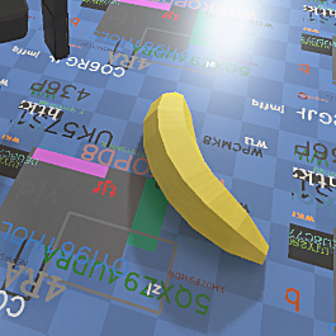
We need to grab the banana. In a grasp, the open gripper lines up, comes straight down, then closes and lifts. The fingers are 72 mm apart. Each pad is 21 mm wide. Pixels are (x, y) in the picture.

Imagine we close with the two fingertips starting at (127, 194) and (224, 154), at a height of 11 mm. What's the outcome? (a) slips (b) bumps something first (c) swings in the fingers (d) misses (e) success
e
